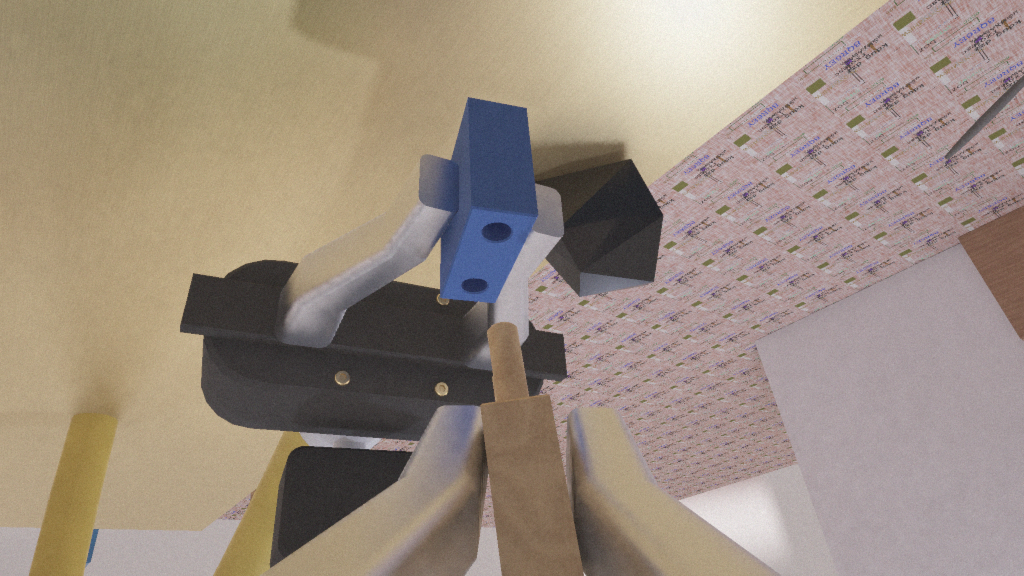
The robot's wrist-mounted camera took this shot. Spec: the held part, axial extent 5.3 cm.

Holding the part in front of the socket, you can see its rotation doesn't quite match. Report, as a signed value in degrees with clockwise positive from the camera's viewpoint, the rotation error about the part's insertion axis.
-17 degrees
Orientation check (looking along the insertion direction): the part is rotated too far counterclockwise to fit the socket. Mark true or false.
True
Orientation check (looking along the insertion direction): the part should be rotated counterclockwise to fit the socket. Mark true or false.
False
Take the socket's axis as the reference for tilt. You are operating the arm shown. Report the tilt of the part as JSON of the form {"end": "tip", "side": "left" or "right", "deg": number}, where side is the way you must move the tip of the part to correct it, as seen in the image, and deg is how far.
{"end": "tip", "side": "right", "deg": 5}
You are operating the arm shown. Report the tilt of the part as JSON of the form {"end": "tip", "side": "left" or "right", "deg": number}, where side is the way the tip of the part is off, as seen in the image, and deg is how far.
{"end": "tip", "side": "left", "deg": 5}
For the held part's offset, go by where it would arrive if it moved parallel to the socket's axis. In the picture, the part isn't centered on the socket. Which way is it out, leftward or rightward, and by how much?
Rightward, 3 mm
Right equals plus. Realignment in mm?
-3 mm
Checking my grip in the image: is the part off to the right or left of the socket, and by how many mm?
Right, 3 mm
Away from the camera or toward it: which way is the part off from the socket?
toward
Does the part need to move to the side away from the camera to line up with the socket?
Yes
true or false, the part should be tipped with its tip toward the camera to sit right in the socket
false
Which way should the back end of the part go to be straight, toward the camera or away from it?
Toward the camera, by 3°.
